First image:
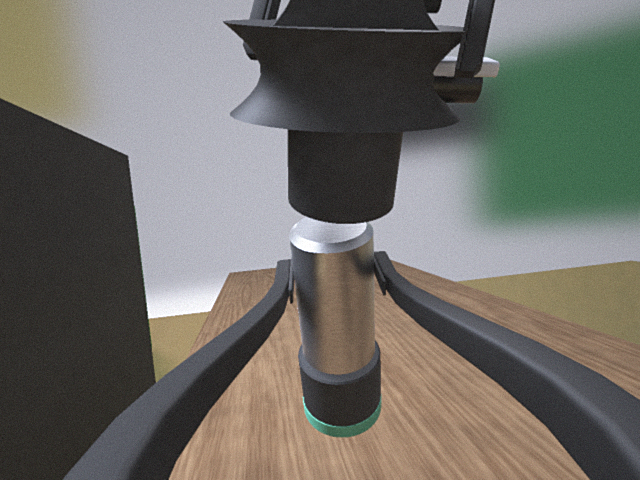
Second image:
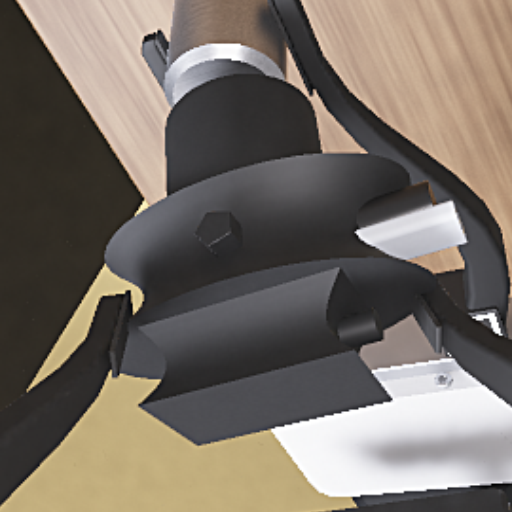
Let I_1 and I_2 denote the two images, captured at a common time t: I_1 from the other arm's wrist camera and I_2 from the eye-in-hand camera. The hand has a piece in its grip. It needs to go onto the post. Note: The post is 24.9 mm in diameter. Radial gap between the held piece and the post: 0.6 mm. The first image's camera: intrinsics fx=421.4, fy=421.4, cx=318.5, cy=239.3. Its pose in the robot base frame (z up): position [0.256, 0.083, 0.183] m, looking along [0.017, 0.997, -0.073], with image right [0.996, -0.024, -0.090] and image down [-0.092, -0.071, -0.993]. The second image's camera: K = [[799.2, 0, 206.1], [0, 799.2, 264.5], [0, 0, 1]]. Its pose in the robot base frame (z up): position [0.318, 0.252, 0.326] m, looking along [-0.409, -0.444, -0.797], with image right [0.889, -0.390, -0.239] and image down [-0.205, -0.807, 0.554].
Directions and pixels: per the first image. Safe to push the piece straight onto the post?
Not yet. Tilt the piece's rear end 6° left and 2° away from the camera, pivoting on its leading end. Move the piece 3 mm left and 1 mm away from the camera. Then slide it straight on.
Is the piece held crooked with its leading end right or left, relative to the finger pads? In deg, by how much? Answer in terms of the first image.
0°
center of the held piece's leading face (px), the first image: (340, 199)
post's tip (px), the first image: (330, 225)
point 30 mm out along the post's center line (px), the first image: (323, 122)
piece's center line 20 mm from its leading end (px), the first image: (345, 128)
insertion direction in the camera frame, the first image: [0.07, 0.88, 0.47]
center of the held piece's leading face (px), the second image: (240, 129)
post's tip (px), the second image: (224, 98)
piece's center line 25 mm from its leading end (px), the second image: (250, 233)
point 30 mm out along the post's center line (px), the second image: (216, 218)
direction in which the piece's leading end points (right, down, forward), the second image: [-0.05, -0.83, 0.55]
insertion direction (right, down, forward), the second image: [0.06, -0.83, 0.55]
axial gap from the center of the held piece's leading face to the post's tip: 9 mm
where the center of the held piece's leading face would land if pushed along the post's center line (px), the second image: (242, 97)
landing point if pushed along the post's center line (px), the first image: (342, 226)
